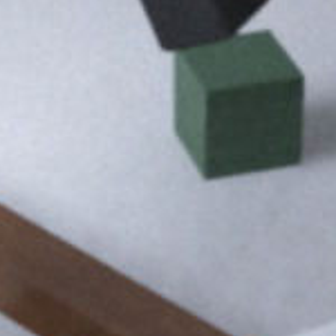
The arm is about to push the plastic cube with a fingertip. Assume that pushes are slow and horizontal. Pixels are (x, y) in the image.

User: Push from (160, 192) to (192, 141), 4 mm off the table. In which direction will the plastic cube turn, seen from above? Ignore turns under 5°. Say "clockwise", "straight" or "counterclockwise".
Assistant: clockwise
